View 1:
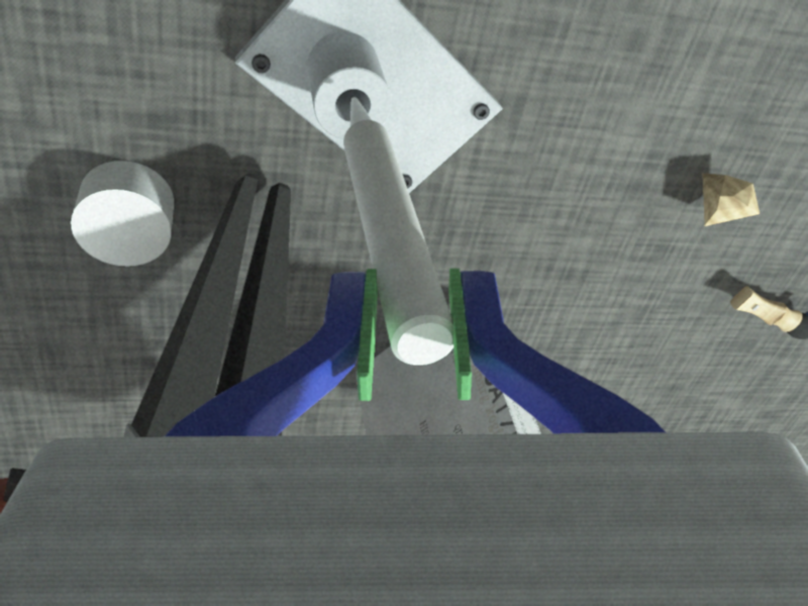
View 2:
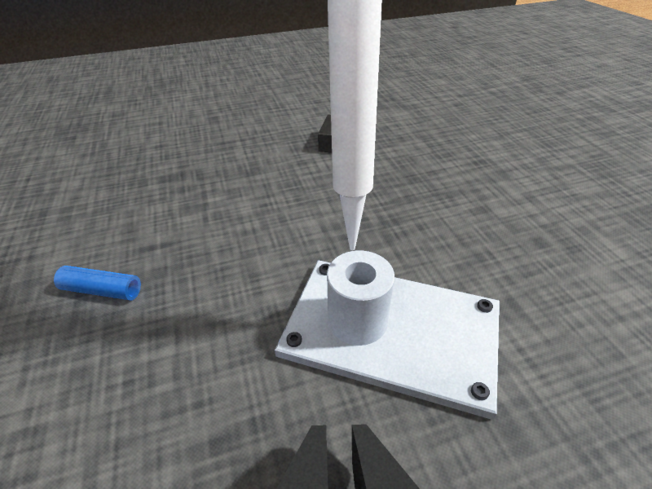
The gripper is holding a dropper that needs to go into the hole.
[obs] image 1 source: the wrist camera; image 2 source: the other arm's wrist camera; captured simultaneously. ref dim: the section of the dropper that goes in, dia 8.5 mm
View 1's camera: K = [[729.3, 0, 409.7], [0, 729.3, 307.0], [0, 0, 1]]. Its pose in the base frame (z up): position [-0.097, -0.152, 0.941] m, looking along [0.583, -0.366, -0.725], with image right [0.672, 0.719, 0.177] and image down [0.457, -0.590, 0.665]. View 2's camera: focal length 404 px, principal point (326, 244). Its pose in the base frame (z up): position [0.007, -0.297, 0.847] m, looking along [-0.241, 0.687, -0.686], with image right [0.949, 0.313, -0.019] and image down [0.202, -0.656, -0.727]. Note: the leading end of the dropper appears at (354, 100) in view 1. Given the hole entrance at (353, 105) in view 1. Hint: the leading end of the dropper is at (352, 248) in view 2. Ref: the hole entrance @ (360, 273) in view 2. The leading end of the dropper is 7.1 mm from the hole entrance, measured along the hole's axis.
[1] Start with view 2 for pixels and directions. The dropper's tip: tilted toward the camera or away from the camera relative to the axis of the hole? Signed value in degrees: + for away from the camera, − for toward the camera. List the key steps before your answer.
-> If it were straight, the dropper would be seen about 46° from end-on
It's seen about 48° from end-on
Its tail end leans 48 - 46 = 2° away from the camera, so its tip points toward the camera
Answer: -2

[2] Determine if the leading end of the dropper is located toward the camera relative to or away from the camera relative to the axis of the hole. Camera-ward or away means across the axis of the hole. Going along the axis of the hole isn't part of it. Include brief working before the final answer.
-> View 2: tip at (352, 248), hole at (360, 273)
View 1: tip at (354, 100), hole at (353, 105)
Let g be the gap along the axis, d the offset away from view 2's camera, and s the offset to the right in view 2
s ≈ -3.1 mm
In view 2 it looks 7.9 mm out along the axis: 0.68 g + 0.73 d + 0.01 s = 7.9
In view 1 it looks -1.3 mm out along the axis: 0.46 g - 0.64 d + 0.62 s = -1.3
Solving: g = 7.2 mm, d = 4.2 mm
Answer: away
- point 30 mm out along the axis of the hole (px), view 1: (367, 159)
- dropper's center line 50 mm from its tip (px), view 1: (381, 193)
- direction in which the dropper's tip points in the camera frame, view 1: [-0.18, -0.63, 0.75]
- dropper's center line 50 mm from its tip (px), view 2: (353, 99)
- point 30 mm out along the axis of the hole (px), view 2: (364, 201)
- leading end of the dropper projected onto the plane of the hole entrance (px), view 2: (351, 263)
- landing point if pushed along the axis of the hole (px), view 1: (351, 88)

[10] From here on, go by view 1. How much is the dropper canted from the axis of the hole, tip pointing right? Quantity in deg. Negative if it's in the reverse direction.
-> -1
